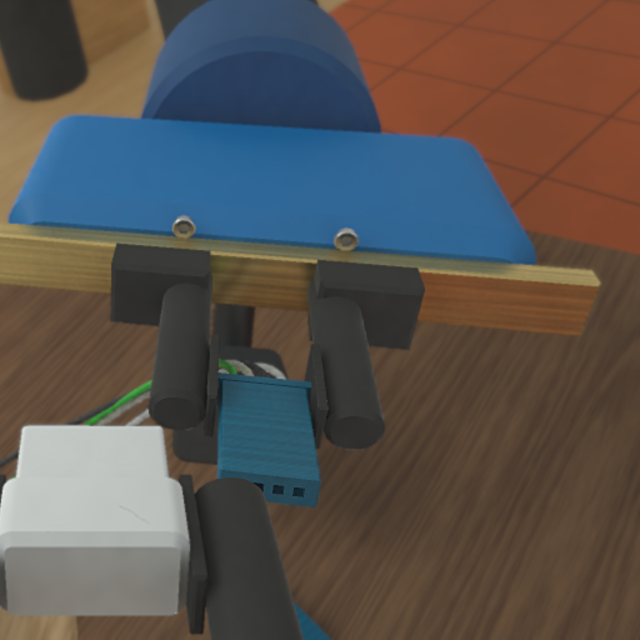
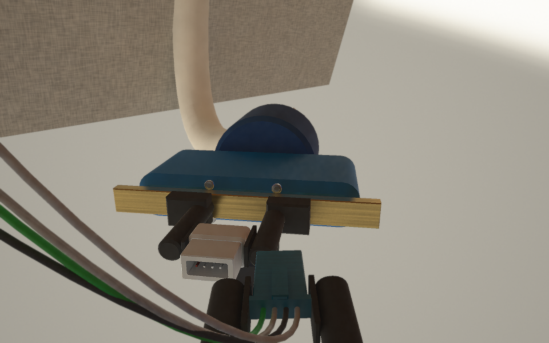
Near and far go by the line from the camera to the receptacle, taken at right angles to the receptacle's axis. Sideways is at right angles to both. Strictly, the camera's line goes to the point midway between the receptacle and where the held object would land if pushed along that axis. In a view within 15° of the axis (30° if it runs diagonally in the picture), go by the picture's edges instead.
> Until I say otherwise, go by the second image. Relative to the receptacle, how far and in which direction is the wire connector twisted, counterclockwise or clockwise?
It's twisted 2° counterclockwise.
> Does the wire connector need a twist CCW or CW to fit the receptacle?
It needs a 2° twist CW.
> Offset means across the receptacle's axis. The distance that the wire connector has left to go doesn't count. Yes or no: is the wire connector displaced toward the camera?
Yes
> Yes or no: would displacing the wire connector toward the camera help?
No
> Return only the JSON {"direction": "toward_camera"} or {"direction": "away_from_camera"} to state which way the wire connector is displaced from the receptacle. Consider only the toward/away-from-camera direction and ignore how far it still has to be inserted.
{"direction": "toward_camera"}
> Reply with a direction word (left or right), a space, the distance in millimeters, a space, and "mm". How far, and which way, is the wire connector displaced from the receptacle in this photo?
right 21.5 mm
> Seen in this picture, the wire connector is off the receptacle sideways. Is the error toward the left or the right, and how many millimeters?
Toward the right, 21.5 mm
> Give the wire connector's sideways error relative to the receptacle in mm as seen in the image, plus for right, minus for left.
+21.5 mm
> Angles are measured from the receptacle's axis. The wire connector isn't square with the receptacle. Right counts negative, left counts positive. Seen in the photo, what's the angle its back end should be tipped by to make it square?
7°
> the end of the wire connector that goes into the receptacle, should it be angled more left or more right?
right
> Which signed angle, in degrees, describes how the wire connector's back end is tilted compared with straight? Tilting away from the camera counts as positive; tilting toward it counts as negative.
-5°
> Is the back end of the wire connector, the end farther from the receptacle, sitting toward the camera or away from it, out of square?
Toward the camera
